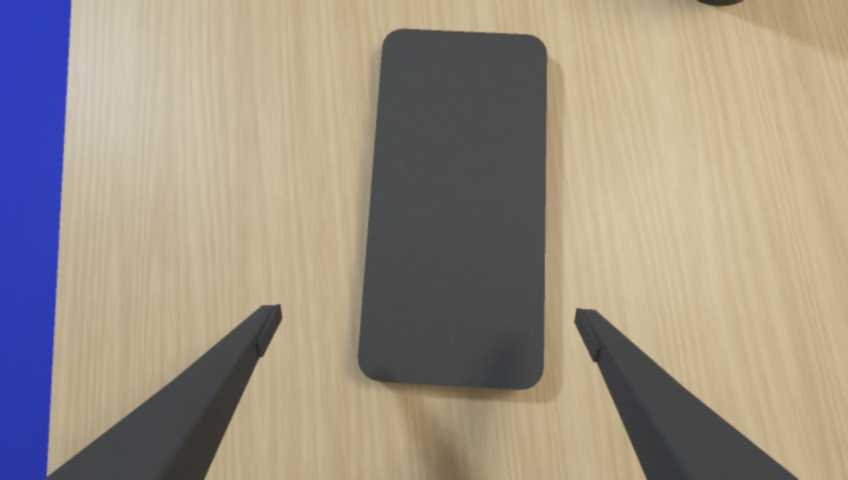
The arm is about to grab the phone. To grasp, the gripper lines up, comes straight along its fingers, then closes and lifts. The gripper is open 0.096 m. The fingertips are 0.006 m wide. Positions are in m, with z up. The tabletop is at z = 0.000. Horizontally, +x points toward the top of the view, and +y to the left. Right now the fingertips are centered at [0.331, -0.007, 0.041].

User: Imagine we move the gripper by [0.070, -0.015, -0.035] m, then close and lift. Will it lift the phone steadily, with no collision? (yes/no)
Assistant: yes
